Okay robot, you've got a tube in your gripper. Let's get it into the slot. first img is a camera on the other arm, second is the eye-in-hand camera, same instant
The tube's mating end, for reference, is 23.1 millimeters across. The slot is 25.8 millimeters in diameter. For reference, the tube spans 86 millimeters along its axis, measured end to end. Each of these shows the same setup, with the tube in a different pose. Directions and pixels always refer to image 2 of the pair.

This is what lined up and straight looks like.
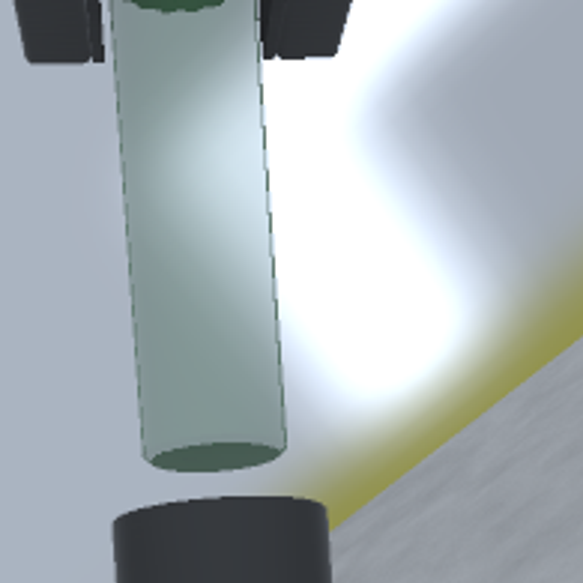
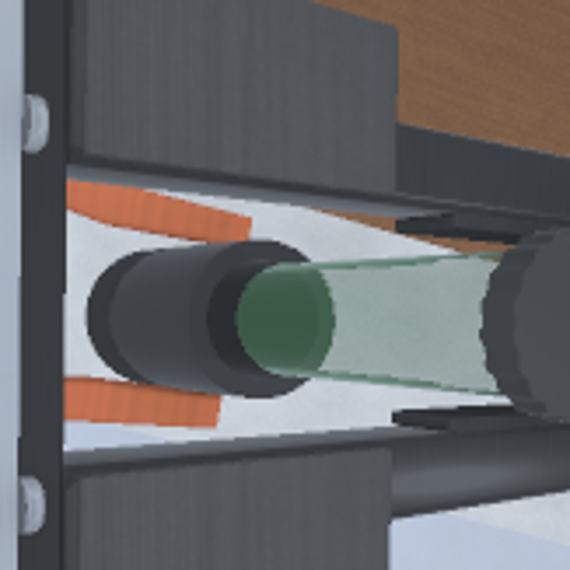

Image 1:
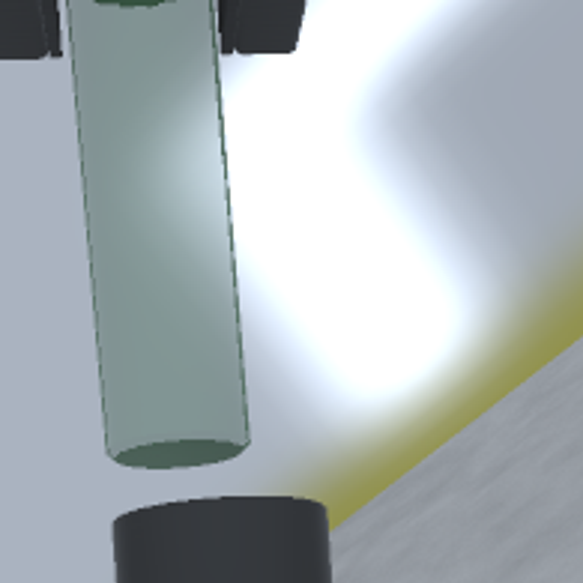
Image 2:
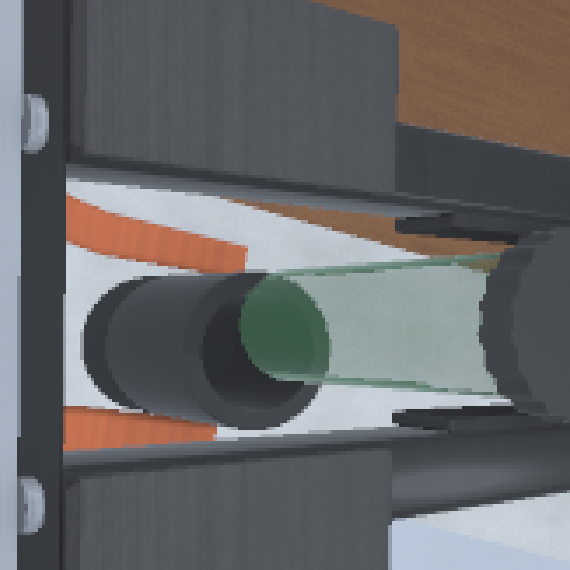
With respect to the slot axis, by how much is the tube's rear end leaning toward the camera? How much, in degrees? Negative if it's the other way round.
1
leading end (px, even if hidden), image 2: [290, 325]
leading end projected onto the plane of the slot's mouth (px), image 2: [266, 324]

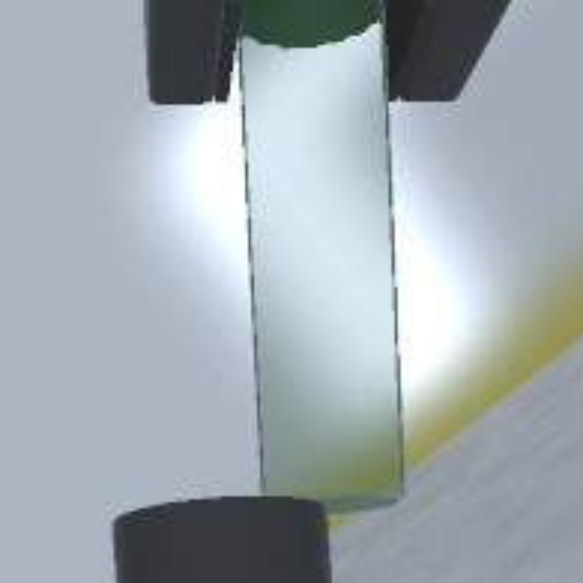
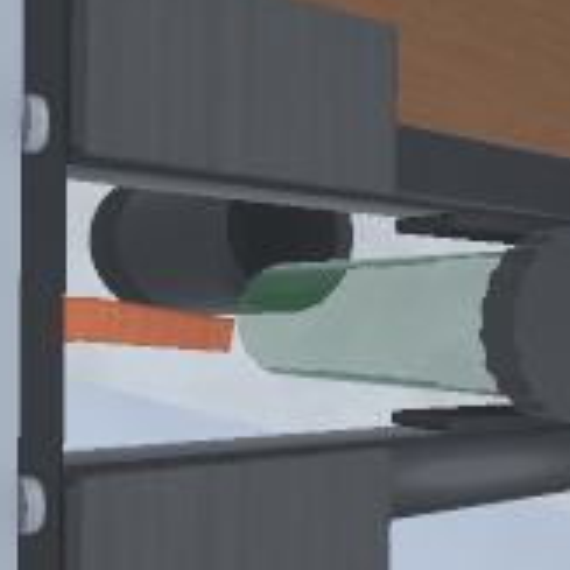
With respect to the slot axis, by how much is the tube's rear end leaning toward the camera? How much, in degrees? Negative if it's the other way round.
2
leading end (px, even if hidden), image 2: [287, 319]
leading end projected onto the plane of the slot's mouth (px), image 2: [285, 319]
